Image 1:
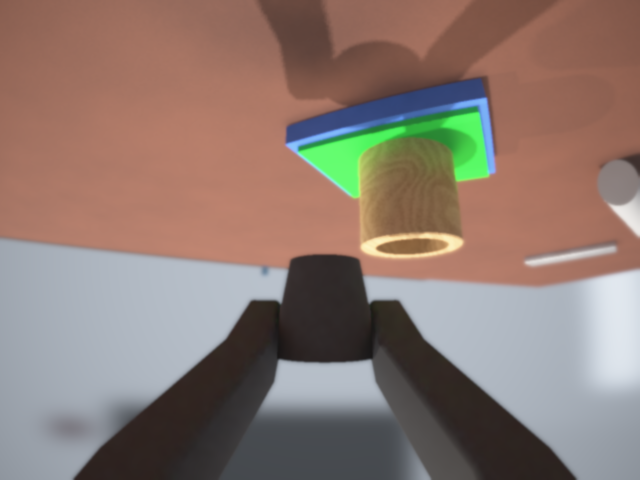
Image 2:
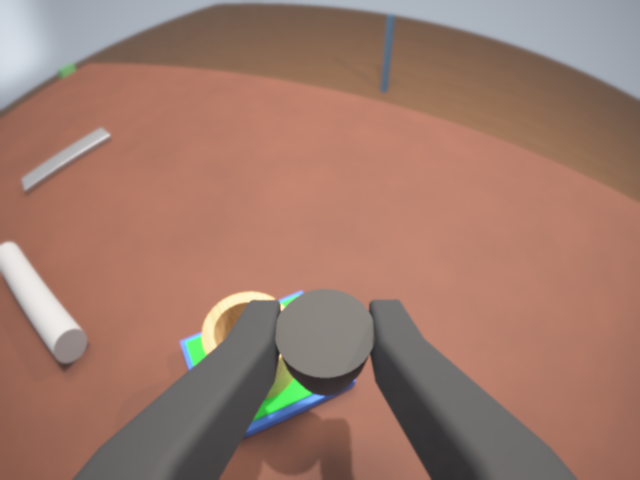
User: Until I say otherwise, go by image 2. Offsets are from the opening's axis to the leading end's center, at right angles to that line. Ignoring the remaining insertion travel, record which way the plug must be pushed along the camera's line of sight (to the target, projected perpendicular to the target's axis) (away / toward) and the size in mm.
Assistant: Away, 21.9 mm
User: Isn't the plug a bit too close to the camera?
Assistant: Yes
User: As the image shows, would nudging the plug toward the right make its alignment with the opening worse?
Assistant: Yes
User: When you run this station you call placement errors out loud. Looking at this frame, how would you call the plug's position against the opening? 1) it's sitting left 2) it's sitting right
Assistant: 2
